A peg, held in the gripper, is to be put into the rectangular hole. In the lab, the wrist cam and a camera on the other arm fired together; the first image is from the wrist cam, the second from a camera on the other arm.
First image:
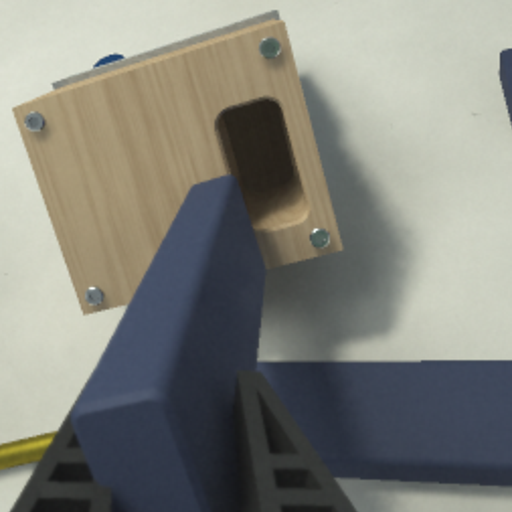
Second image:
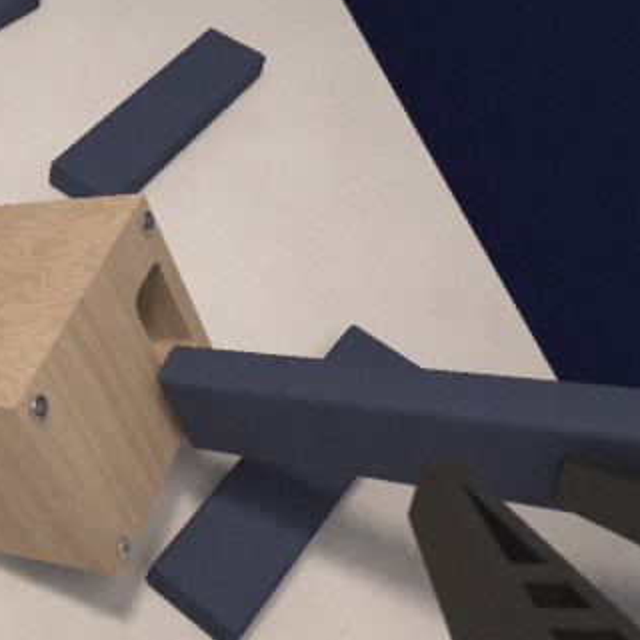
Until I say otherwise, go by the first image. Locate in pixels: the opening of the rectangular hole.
(262, 166)
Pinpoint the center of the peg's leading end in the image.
(228, 230)
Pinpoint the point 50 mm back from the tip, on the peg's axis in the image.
(210, 296)
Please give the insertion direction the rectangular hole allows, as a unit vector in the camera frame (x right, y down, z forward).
[0.14, -0.28, 0.95]
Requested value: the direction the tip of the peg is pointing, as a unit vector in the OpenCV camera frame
[0.21, -0.30, 0.93]
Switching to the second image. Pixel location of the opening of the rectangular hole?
(168, 326)
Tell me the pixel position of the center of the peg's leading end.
(182, 397)
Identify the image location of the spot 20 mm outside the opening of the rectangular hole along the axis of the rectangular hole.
(233, 328)
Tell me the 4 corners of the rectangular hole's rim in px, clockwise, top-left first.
(158, 258), (199, 348), (178, 393), (134, 303)
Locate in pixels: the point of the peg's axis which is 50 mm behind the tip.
(358, 420)
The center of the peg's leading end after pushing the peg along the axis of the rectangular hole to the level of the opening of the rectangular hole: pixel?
(167, 396)
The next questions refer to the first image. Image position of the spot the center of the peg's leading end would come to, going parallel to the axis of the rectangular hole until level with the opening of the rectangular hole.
(228, 226)
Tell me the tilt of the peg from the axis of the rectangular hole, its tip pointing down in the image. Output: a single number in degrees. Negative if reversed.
-1
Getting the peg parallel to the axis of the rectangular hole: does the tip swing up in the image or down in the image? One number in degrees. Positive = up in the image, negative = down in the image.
-1
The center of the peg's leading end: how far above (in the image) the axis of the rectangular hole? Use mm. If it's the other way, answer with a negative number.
-17
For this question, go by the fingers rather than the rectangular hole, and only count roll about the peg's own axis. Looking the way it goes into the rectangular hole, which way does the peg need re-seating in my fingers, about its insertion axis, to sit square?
Clockwise
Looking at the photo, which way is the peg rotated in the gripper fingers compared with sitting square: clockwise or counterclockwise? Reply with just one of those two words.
counterclockwise
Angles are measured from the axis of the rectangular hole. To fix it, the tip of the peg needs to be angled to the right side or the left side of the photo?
It needs to be angled to the left side.
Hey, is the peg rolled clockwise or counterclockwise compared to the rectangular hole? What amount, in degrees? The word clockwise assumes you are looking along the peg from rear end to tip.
counterclockwise, 2°
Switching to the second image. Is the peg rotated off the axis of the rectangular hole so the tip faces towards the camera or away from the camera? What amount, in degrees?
away, 3°
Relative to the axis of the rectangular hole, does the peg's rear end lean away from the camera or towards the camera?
towards
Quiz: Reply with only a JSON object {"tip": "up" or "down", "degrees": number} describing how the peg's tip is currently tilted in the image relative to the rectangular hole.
{"tip": "up", "degrees": 3}
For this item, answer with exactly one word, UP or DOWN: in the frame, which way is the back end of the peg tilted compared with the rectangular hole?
DOWN
